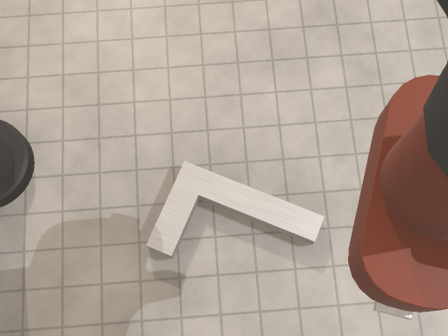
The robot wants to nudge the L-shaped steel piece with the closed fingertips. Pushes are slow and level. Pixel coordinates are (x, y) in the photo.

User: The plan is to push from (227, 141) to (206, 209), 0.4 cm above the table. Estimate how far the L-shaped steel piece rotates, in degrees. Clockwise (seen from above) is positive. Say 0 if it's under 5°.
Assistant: -26
